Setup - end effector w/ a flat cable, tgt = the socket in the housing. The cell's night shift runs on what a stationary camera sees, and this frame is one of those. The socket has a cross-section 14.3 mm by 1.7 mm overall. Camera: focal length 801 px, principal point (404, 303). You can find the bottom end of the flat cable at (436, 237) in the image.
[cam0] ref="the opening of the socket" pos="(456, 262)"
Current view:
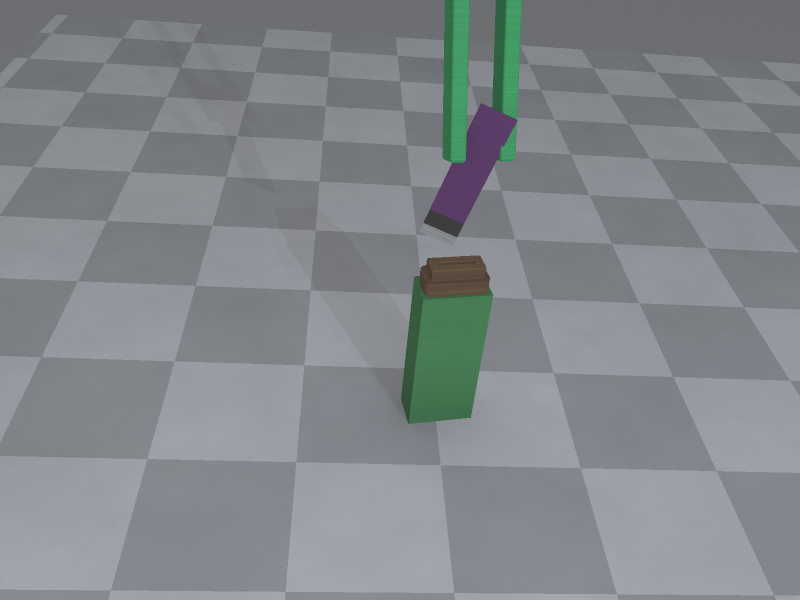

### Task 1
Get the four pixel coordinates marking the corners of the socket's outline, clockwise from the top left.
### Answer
(438, 262), (473, 260), (475, 262), (439, 264)
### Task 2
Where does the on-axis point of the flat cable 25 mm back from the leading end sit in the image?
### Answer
(463, 182)
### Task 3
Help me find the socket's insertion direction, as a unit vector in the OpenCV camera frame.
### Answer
[-0.08, 0.80, 0.60]
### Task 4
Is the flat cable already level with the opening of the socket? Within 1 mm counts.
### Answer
no
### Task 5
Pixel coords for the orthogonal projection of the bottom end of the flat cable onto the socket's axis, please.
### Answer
(460, 237)
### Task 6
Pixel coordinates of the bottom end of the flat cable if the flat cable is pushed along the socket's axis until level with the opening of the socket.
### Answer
(433, 263)
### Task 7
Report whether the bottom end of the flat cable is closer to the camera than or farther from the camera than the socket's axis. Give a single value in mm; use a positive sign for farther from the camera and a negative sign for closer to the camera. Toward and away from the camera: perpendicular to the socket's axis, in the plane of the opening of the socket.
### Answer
-2.9
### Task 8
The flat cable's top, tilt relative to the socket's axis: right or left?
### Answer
right
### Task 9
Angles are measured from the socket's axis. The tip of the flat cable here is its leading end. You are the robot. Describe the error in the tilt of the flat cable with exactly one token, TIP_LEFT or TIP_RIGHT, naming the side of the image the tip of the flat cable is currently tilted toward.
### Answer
TIP_LEFT
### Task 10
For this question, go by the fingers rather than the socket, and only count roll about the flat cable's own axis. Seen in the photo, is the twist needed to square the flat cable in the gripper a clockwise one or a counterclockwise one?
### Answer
It's a counterclockwise twist.
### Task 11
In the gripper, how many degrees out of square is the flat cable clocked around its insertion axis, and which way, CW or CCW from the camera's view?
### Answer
23° CW
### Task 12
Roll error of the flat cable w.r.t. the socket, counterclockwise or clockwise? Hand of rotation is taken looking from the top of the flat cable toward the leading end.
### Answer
clockwise
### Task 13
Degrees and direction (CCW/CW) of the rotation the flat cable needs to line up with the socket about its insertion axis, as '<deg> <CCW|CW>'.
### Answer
22 CCW
